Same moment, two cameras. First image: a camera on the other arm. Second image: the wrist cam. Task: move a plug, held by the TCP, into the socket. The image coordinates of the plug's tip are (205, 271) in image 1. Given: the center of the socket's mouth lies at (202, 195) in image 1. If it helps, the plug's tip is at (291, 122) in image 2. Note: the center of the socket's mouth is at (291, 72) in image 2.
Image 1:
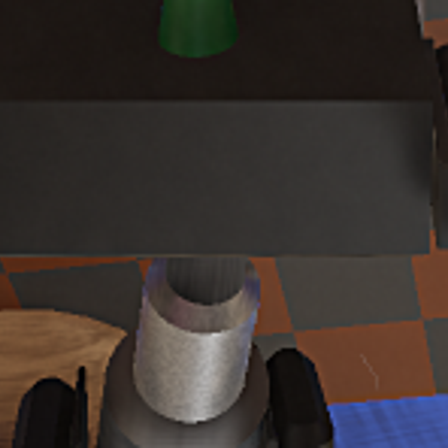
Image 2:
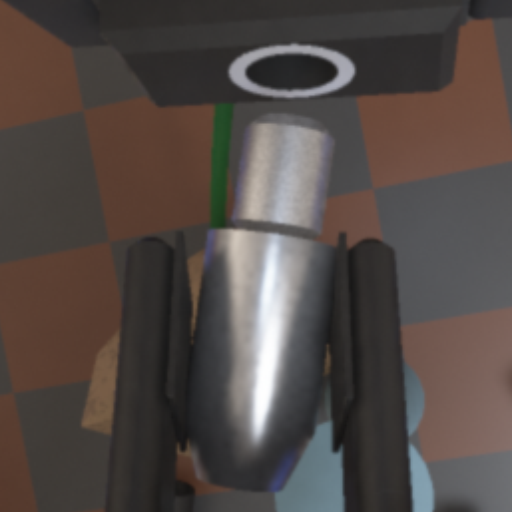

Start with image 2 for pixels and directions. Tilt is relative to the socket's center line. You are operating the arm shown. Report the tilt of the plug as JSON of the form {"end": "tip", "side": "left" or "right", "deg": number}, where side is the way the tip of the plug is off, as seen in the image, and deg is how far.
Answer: {"end": "tip", "side": "right", "deg": 8}

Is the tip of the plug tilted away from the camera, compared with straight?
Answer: No

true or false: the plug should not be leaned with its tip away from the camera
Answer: false

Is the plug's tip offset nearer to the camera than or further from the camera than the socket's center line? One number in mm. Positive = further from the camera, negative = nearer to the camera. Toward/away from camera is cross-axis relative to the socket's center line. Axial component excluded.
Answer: -2

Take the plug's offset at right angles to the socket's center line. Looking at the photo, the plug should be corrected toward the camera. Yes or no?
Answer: No
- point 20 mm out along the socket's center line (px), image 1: (208, 377)
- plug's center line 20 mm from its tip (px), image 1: (180, 426)
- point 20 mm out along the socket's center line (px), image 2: (291, 236)
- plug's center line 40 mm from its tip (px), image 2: (242, 463)
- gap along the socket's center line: 7 mm
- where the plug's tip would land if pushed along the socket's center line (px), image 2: (291, 67)
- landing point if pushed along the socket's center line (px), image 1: (203, 206)
